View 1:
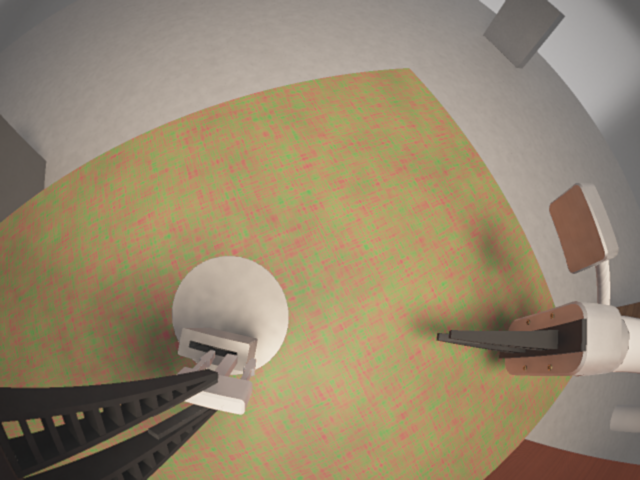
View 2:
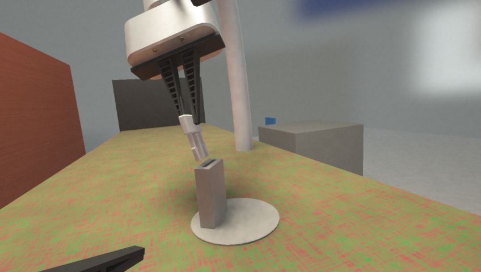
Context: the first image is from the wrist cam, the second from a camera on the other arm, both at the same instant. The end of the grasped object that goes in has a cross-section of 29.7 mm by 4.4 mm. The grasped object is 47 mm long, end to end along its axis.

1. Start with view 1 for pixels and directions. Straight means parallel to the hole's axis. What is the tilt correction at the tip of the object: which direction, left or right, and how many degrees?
Left, 5.9°

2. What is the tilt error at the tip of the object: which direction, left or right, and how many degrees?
Right, 5.9°

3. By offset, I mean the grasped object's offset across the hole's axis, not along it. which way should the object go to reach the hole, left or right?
left

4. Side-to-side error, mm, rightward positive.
13.7 mm

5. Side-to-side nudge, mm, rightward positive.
-13.7 mm

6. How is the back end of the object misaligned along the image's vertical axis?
Tilted down

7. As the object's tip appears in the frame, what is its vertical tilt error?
Tip tilted up

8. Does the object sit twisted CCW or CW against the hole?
It sits twisted 3.7° CCW.

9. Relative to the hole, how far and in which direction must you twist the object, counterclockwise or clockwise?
Twist it 3.7° clockwise.

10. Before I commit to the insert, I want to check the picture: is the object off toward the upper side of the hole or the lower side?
It's off toward the lower side in the picture.

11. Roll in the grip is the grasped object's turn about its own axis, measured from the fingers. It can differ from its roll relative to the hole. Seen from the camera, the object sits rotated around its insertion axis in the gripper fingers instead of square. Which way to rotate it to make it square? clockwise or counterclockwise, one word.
counterclockwise
